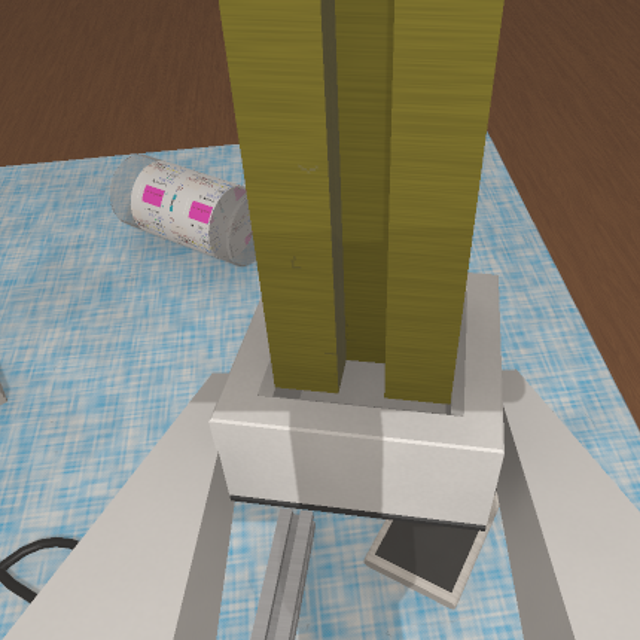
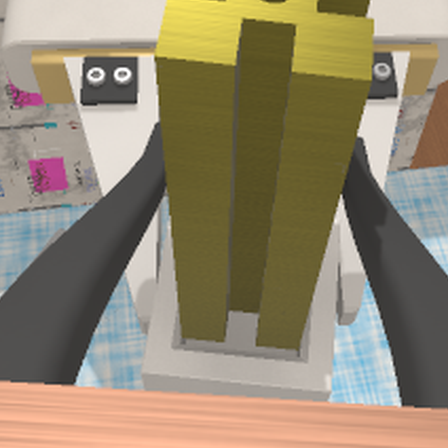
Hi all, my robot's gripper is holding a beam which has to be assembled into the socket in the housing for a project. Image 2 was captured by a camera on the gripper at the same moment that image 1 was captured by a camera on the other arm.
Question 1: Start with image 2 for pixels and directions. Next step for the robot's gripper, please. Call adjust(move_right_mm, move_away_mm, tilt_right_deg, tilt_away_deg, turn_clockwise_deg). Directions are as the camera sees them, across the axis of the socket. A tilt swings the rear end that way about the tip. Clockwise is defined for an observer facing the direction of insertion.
adjust(0.1, -0.4, 0, 0, 0)
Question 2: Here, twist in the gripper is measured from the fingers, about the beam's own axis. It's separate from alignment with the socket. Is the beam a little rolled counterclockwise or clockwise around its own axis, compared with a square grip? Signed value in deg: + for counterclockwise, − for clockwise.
-2
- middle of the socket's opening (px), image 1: (372, 337)
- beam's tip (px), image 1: (372, 338)
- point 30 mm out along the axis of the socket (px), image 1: (373, 191)
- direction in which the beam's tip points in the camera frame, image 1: [0.01, 0.73, 0.68]
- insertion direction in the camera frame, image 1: [0.00, 0.73, 0.68]
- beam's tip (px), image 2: (246, 288)
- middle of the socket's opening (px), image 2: (247, 290)
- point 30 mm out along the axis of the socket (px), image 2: (250, 243)
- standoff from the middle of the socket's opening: 0.3 mm
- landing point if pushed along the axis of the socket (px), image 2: (246, 288)
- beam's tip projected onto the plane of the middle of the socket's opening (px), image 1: (372, 339)
